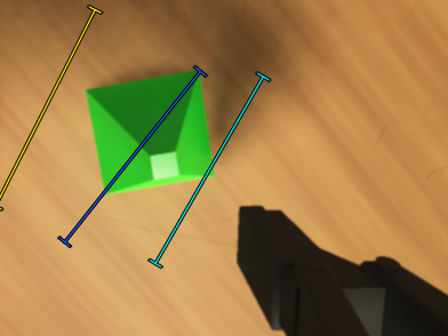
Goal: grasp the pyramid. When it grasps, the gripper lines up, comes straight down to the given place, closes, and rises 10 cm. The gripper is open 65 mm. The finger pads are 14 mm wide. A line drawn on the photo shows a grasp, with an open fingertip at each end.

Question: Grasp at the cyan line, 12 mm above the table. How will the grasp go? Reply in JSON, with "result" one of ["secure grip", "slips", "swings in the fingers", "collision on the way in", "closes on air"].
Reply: {"result": "slips"}
